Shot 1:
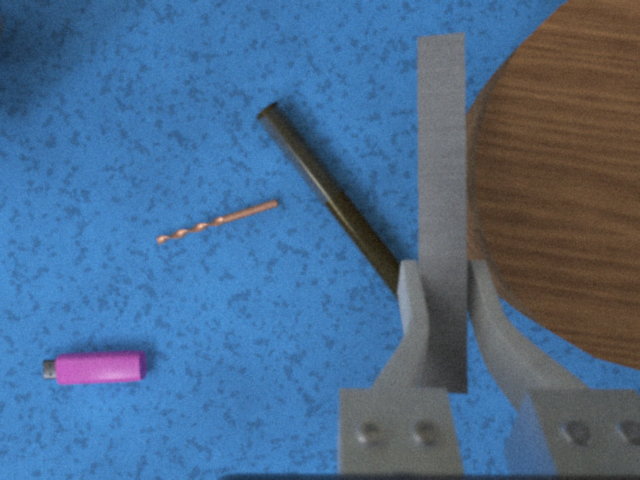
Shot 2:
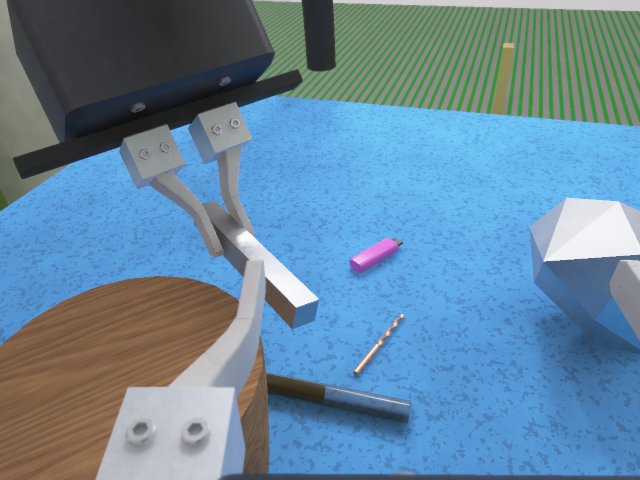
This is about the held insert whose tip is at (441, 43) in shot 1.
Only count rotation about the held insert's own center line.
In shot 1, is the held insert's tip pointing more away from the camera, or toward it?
away
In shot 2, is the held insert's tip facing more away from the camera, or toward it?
toward
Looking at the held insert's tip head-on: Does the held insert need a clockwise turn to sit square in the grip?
no
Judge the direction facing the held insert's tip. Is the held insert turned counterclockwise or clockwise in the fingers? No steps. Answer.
clockwise
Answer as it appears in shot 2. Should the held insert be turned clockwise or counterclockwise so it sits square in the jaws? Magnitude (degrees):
14° counterclockwise
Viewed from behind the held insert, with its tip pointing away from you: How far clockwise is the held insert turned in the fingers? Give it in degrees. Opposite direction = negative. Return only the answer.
-14
